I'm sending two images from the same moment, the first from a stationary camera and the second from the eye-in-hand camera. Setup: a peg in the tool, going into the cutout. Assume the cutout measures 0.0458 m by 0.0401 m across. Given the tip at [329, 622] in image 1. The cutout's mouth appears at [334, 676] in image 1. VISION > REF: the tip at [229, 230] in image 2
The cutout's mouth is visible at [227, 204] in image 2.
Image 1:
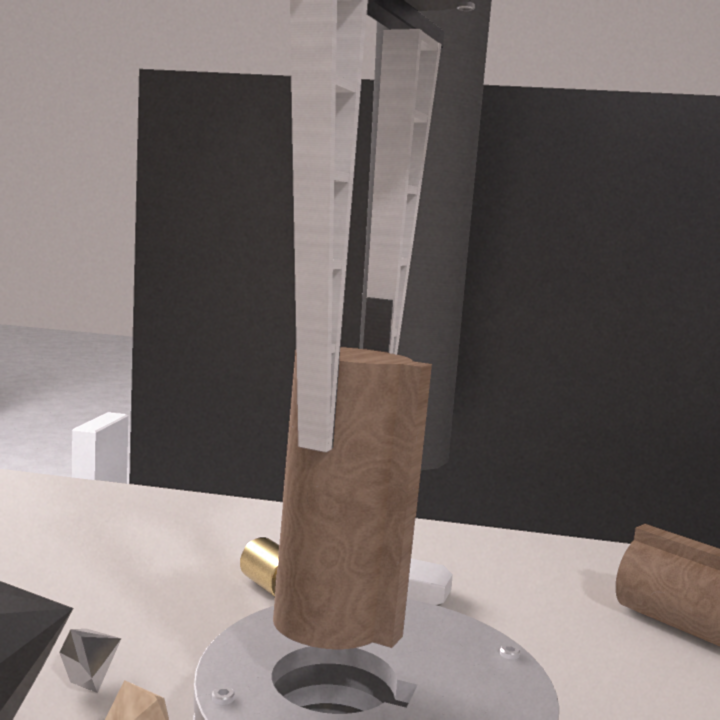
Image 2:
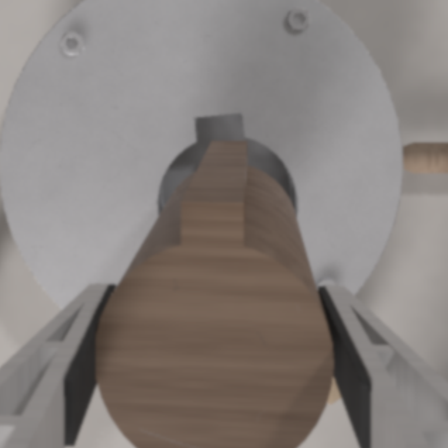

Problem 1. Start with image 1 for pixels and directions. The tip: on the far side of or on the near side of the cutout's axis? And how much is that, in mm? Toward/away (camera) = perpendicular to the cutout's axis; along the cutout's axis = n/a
Far side, 1.0 mm
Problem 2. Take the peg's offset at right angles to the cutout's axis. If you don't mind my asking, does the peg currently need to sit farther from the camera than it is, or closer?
closer
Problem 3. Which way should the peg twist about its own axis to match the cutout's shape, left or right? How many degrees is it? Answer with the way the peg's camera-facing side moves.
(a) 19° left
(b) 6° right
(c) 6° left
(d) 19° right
b
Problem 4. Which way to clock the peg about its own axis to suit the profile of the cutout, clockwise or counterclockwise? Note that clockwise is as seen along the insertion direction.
Counterclockwise
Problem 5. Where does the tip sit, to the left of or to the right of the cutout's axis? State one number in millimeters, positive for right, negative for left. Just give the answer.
-2.9
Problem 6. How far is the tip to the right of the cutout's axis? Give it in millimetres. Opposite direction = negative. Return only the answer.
-2.9
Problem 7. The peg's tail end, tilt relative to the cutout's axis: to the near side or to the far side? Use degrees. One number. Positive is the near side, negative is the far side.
-2
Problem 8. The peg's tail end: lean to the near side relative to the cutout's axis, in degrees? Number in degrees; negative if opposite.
-2
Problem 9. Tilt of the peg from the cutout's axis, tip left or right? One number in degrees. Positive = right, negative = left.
-1
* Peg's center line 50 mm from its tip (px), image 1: [343, 469]
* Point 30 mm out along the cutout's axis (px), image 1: [340, 588]
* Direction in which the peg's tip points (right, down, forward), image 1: [-0.09, 0.99, 0.12]
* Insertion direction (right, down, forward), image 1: [-0.07, 0.98, 0.17]
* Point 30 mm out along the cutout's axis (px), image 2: [229, 229]
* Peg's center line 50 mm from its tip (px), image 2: [221, 287]
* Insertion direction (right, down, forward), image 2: [0.03, -0.02, 1.00]
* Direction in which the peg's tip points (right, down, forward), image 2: [0.08, -0.02, 1.00]
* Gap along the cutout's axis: 17.9 mm
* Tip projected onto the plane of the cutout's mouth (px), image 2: [228, 215]
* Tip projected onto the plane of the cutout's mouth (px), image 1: [325, 674]
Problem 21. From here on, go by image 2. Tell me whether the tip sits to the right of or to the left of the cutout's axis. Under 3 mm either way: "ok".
ok
